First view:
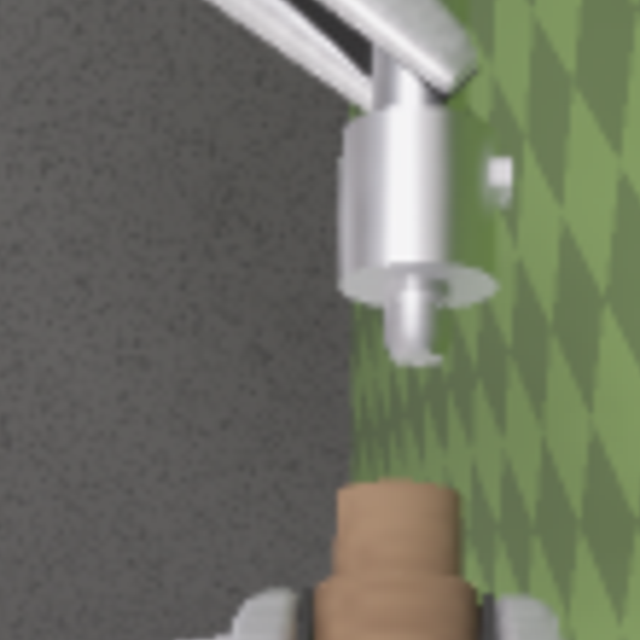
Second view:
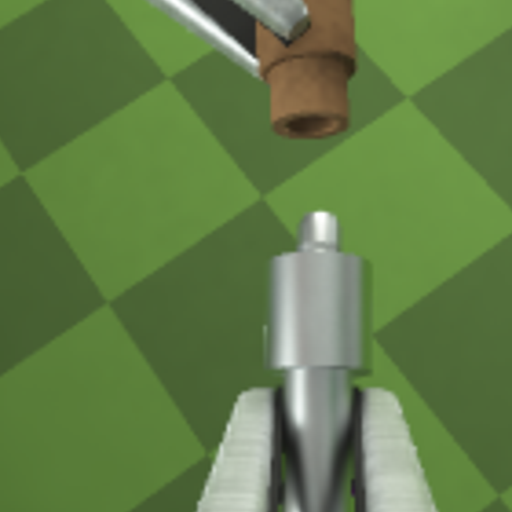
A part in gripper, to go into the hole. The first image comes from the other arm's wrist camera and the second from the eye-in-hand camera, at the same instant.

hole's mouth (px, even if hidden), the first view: [400, 496]
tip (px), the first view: [417, 359]
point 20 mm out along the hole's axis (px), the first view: [404, 266]
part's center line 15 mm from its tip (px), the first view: [419, 190]
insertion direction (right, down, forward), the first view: [-0.02, 0.95, -0.33]
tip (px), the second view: [319, 216]
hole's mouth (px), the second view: [310, 125]
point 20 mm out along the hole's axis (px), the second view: [319, 276]
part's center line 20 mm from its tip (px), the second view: [318, 373]
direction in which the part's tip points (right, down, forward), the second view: [0.01, -0.96, 0.28]
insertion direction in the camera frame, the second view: [-0.06, -0.96, 0.27]
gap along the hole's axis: 1.2 cm
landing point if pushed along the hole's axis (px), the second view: [314, 129]
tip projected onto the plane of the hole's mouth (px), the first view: [415, 497]

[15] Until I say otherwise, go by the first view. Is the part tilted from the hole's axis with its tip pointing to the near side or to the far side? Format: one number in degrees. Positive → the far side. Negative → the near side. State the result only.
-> +4

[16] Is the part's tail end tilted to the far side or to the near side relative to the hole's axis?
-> near side

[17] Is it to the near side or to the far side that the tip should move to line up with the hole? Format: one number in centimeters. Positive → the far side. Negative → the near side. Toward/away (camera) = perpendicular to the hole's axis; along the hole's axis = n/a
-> 0.0

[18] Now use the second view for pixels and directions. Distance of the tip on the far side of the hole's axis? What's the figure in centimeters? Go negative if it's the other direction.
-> +0.1

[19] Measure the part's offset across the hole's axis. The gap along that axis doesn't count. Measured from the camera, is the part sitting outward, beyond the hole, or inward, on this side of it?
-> Outward

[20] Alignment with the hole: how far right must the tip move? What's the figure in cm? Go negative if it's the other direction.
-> 0.0
